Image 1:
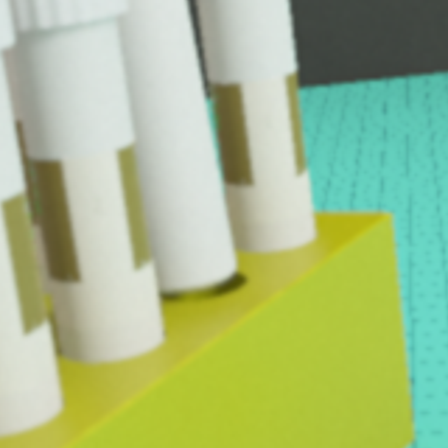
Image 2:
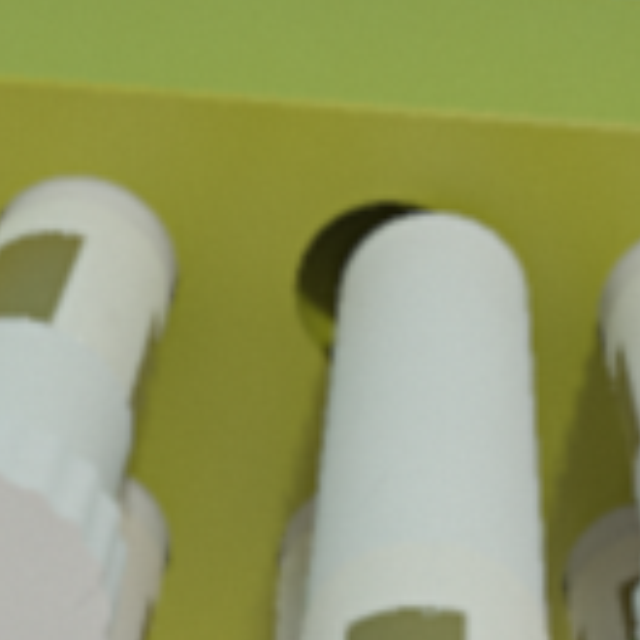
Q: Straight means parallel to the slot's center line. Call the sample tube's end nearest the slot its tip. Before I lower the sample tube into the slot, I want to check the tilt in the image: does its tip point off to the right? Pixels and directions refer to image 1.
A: Yes

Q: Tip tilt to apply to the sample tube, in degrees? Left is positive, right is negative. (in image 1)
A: +2.9°

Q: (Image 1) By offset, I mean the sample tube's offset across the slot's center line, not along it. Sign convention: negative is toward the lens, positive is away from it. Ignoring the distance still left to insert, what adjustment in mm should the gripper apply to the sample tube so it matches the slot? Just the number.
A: 4

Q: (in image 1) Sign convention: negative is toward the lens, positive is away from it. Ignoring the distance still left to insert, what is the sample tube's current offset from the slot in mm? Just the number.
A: -4

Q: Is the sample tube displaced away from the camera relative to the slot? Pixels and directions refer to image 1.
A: No

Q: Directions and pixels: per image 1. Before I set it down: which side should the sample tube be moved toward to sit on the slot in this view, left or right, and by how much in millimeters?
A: Right, 2 millimeters

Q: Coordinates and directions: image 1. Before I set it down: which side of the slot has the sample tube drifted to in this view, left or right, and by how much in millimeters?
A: Left, 2 millimeters

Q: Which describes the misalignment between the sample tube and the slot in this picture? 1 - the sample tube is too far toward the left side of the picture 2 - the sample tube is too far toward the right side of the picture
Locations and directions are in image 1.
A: 1

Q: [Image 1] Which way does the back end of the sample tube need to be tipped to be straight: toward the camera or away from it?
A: The back end needs to be tipped toward the camera.
